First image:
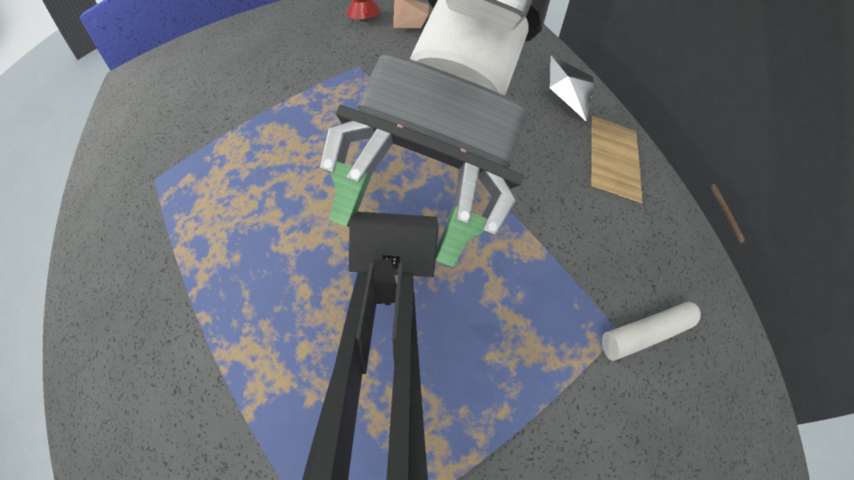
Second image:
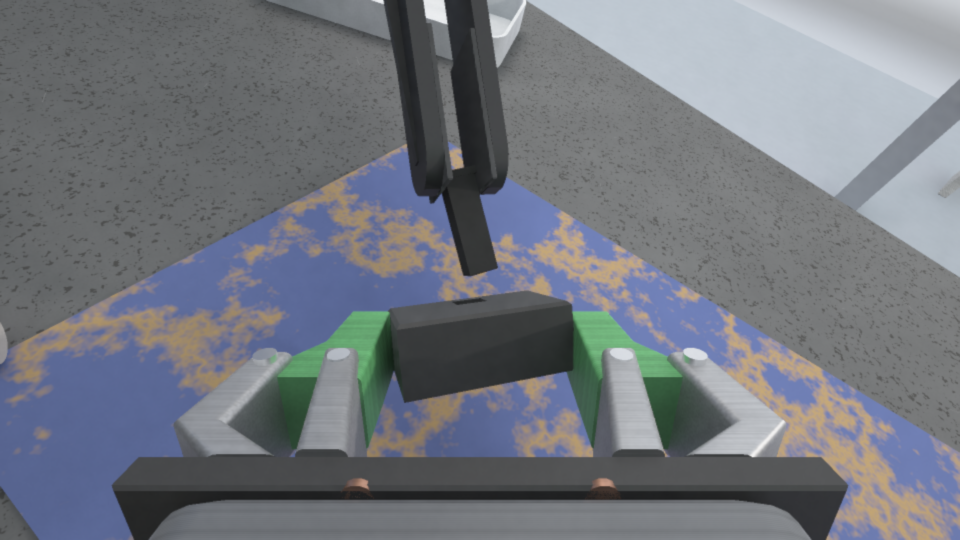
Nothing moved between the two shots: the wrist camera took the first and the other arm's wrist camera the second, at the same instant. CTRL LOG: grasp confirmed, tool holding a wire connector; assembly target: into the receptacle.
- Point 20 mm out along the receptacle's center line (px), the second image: x=462, y=230
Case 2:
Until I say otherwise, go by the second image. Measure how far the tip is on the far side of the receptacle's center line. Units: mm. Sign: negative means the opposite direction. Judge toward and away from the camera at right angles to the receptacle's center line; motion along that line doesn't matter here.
-0.4
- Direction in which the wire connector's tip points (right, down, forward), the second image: [0.25, 0.96, 0.09]
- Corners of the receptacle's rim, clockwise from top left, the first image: x=382, y=255, x=399, y=256, x=399, y=268, x=381, y=267
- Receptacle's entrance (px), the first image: x=390, y=261
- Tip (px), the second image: x=480, y=272
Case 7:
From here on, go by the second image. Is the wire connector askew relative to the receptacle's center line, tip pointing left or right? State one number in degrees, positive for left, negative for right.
-9
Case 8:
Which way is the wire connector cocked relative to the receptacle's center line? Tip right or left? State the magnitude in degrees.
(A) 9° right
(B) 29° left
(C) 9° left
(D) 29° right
A
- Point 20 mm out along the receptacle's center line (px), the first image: x=388, y=279
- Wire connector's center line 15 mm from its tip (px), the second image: x=467, y=220
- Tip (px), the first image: x=382, y=265
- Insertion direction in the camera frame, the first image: [-0.02, -0.34, 0.94]
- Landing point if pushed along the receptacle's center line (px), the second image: x=483, y=300
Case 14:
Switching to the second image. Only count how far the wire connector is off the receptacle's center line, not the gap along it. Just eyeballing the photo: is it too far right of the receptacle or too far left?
It's too far right.
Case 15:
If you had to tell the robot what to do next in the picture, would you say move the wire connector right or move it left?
I'd say move it left.
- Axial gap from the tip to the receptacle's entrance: 7.9 mm
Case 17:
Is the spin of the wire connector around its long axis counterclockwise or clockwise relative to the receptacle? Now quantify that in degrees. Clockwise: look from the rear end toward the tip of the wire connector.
4° counterclockwise
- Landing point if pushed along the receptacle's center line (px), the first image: x=383, y=258
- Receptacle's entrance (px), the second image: x=469, y=301
